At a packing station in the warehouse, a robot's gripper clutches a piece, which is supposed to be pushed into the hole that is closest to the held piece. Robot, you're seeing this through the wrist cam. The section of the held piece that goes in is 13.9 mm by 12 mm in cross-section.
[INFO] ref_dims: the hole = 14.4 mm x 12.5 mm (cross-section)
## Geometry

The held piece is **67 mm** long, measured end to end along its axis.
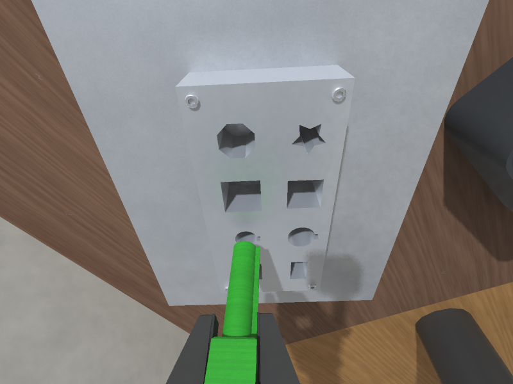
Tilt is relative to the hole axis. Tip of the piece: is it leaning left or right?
Right.
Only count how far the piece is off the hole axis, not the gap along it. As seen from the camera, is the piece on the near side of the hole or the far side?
near
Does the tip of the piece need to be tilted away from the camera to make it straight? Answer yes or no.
yes
